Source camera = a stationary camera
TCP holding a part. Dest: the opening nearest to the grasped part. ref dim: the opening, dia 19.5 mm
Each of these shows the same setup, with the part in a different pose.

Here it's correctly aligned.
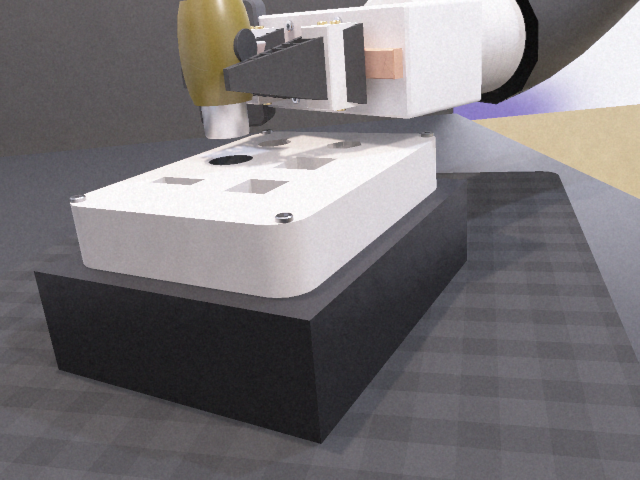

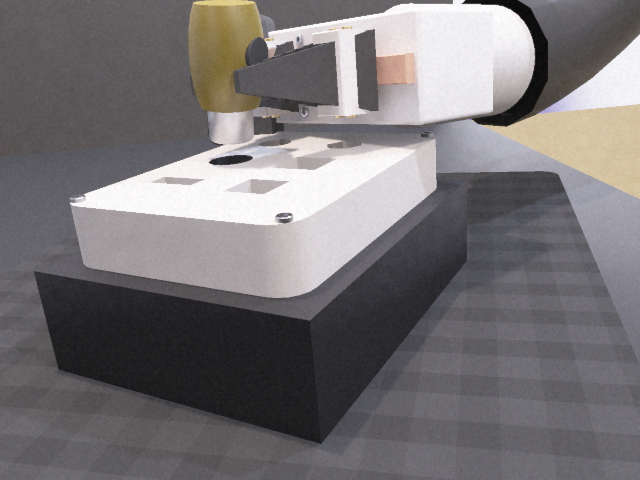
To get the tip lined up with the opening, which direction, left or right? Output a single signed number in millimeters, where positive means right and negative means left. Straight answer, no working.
-1.6
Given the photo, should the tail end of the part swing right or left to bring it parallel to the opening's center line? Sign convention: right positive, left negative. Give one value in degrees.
-4
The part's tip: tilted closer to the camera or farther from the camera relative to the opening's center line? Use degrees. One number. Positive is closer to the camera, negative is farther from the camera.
-6
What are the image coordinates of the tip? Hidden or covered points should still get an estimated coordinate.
[232, 138]
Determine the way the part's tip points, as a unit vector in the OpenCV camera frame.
[0.00, 0.90, 0.43]
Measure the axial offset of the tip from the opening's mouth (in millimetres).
9.6

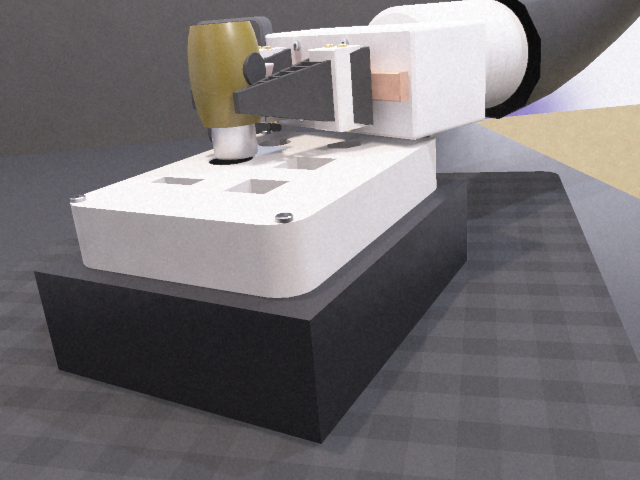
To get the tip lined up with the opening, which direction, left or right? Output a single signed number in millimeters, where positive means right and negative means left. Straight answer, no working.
-2.6
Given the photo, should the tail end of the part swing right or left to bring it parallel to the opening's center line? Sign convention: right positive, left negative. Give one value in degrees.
0
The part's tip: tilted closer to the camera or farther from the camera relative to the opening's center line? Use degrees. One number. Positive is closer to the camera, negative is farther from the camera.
0
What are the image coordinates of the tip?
[236, 155]
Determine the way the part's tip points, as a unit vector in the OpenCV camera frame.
[0.08, 0.94, 0.34]
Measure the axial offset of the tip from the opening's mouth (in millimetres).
1.5

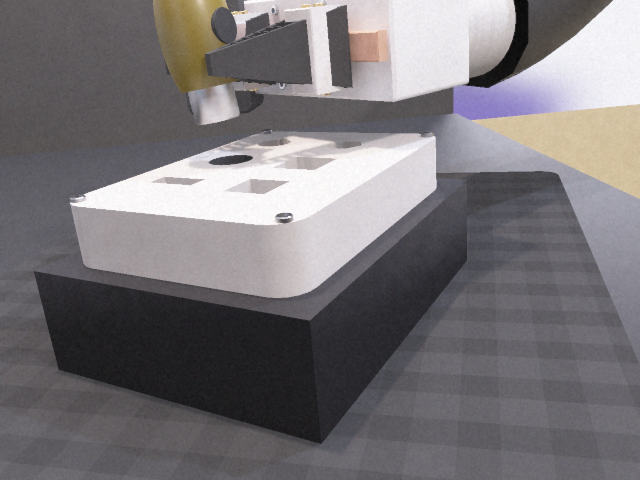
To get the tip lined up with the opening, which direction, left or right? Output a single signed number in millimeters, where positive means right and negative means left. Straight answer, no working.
+3.2
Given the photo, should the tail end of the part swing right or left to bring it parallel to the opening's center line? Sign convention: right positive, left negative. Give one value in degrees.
+7
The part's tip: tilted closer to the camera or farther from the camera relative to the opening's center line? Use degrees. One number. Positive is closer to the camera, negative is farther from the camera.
+3
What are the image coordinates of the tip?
[218, 119]
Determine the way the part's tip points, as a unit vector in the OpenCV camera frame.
[0.20, 0.93, 0.30]
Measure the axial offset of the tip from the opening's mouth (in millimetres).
18.1

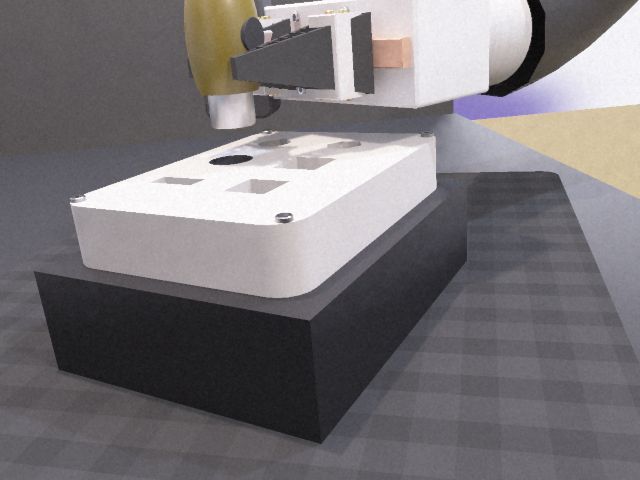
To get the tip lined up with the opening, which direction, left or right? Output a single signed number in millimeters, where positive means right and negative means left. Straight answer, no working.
-3.2
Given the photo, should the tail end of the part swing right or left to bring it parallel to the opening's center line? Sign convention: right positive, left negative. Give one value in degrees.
0
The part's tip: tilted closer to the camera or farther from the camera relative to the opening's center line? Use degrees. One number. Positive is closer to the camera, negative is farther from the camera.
0
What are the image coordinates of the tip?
[234, 125]
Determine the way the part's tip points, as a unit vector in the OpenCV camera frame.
[0.08, 0.94, 0.34]
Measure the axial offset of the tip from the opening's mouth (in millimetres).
15.1

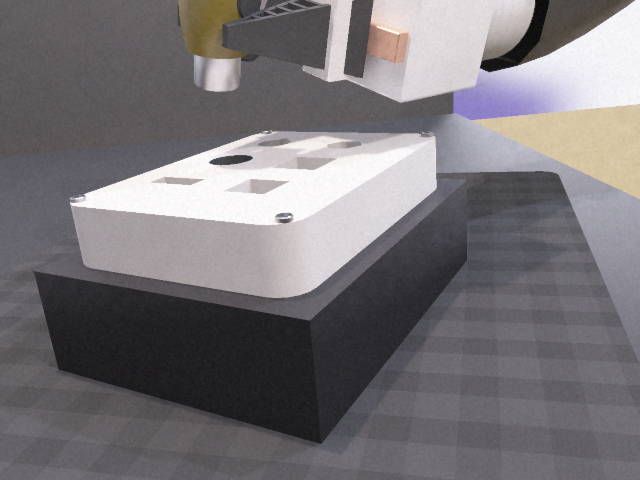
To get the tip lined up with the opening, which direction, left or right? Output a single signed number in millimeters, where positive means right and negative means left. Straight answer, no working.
+1.8
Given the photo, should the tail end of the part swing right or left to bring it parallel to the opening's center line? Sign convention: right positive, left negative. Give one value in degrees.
-8
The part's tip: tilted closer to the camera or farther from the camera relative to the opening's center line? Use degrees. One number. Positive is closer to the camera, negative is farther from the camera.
-13
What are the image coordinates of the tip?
[217, 84]
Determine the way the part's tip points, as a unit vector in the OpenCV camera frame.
[-0.10, 0.85, 0.52]
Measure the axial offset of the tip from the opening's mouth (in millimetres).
32.5

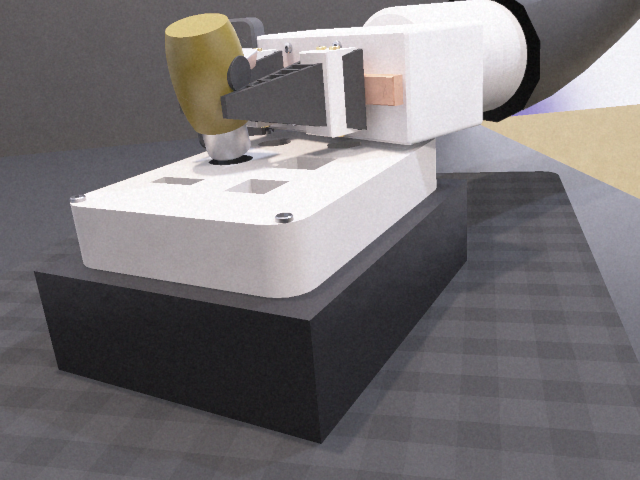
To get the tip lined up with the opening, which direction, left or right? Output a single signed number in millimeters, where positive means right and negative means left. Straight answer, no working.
0.0
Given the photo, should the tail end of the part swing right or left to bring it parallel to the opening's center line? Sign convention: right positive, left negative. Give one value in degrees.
+7
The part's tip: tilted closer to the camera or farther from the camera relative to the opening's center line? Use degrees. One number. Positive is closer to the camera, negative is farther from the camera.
-17
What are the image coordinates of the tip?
[229, 149]
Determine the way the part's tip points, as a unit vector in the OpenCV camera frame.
[0.14, 0.78, 0.61]
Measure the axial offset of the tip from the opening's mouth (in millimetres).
4.6

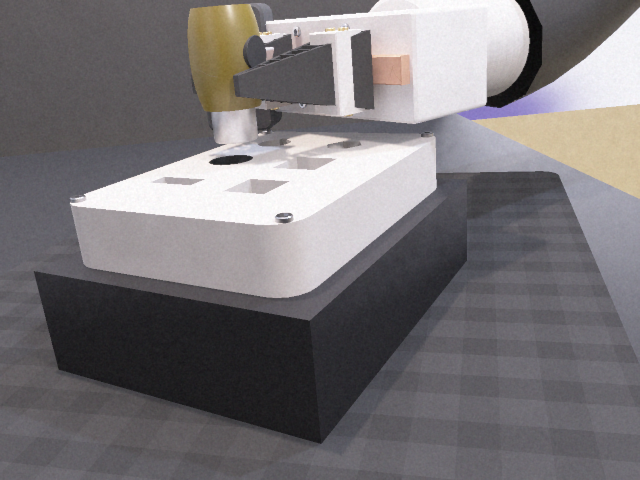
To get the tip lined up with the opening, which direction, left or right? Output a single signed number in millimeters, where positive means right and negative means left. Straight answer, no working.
-3.6
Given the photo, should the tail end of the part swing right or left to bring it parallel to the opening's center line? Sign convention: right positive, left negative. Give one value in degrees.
0
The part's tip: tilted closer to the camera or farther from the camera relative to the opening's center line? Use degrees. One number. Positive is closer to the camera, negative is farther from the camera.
0
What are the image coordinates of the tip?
[236, 139]
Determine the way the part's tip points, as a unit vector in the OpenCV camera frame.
[0.08, 0.94, 0.34]
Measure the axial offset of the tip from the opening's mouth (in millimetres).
8.1
